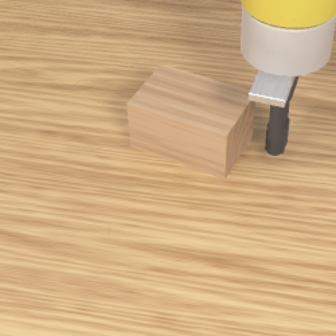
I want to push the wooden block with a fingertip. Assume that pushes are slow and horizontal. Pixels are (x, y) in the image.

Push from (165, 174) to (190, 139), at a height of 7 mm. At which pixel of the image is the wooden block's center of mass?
(192, 119)

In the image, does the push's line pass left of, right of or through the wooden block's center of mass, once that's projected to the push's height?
Through it

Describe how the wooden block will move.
It slides along with almost no turn.
